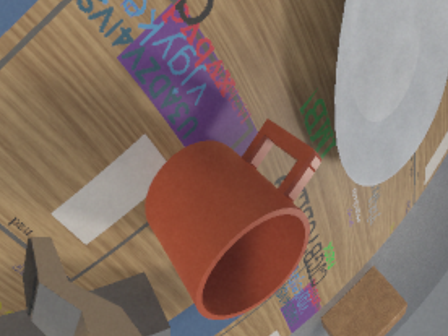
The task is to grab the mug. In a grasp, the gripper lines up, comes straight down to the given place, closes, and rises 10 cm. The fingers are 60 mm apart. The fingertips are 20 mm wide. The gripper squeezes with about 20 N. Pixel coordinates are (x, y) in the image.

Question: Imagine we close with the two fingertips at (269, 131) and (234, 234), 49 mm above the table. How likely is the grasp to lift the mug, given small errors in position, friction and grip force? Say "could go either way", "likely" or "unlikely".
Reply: likely
